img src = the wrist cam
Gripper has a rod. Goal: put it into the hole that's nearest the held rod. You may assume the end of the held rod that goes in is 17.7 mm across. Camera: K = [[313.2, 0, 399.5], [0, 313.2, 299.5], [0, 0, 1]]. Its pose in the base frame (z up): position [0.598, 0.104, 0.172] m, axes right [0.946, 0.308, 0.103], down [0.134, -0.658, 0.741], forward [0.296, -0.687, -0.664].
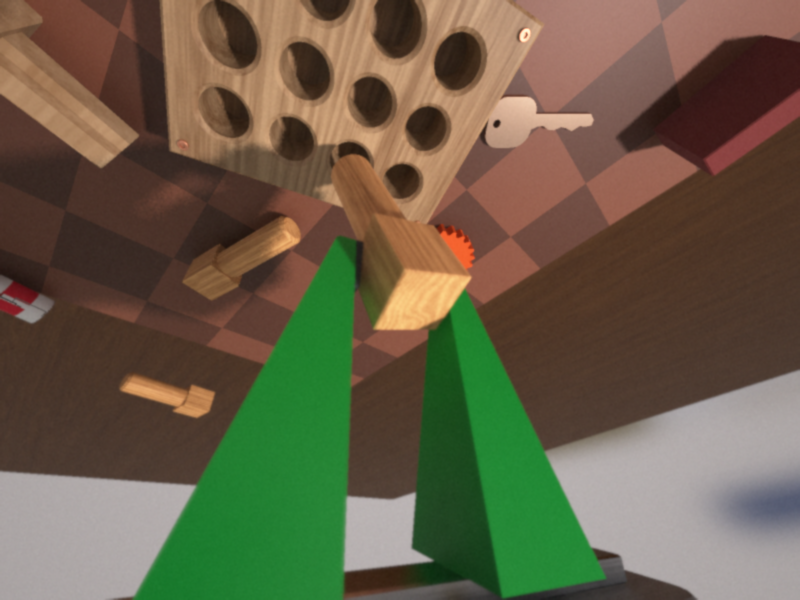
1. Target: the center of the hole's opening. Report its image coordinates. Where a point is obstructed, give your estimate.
(350, 164)
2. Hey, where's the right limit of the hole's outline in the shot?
(370, 165)
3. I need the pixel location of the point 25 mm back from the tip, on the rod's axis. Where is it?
(367, 204)
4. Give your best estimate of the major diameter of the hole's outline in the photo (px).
42
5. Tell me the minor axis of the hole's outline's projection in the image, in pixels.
39
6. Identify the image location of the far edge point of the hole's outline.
(350, 183)
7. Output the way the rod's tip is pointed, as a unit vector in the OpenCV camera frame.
[-0.34, -0.70, 0.63]
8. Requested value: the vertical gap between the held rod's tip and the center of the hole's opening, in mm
12.3
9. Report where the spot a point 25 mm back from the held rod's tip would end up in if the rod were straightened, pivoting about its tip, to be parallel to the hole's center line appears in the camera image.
(351, 206)
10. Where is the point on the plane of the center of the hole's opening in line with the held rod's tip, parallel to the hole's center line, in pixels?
(351, 160)
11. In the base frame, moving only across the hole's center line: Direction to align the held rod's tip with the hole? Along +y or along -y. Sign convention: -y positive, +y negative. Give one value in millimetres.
1.5
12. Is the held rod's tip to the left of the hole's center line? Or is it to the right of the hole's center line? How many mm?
0.5 mm right
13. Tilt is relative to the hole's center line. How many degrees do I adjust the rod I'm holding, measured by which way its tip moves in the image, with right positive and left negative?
14°
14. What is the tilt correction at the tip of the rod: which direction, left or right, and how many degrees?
Right, 14°
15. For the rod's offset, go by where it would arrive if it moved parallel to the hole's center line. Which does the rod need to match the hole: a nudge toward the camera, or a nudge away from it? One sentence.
It needs a nudge away from the camera.
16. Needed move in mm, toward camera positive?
-1.5 mm
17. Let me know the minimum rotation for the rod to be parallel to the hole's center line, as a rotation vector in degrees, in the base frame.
[4, -13, 0]
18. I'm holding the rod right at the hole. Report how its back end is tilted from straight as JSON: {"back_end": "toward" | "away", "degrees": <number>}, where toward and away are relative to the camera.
{"back_end": "toward", "degrees": 2}
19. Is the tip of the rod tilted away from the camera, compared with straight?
Yes
